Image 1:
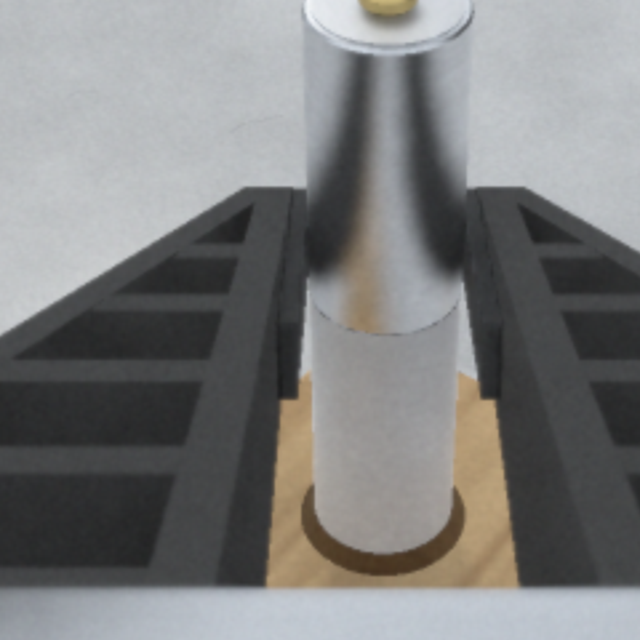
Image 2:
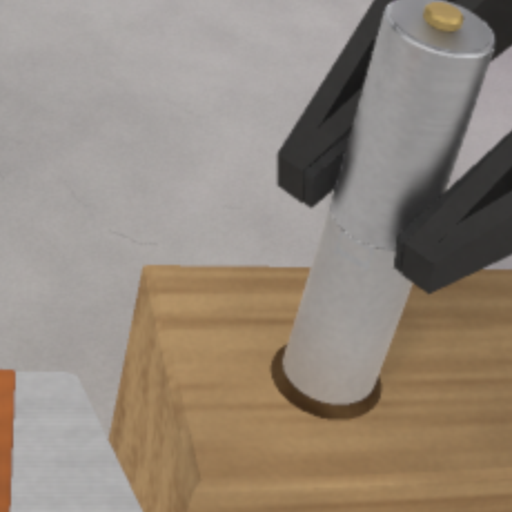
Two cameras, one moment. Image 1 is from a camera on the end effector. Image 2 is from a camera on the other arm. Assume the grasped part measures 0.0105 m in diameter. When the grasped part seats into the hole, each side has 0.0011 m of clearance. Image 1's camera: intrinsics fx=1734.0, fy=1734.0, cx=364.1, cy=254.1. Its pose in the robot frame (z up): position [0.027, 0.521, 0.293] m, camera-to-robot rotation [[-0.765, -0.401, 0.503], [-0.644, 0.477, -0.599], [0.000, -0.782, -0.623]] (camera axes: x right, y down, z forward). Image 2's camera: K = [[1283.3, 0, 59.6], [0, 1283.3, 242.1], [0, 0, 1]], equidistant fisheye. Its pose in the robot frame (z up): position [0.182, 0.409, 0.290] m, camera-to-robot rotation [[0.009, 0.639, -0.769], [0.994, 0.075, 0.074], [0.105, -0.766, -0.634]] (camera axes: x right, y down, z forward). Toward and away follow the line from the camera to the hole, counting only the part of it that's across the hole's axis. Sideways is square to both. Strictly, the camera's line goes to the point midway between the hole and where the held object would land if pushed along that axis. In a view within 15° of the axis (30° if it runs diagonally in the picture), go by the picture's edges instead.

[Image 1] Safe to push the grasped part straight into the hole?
Yes. It's lined up and straight, so guide it straight in.
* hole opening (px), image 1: [383, 513]
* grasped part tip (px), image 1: [383, 504]
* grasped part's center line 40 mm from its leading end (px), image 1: [387, 59]
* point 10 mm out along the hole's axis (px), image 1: [383, 418]
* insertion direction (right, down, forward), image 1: [0.00, 0.78, 0.62]
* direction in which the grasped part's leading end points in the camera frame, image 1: [0.00, 0.78, 0.62]
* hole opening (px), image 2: [326, 377]
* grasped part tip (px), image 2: [328, 371]
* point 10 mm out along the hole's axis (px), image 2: [349, 311]
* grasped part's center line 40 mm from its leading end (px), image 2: [430, 60]
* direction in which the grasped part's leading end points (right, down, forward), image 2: [-0.11, 0.77, 0.63]
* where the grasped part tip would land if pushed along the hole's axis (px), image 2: [326, 377]
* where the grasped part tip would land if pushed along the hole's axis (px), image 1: [383, 513]
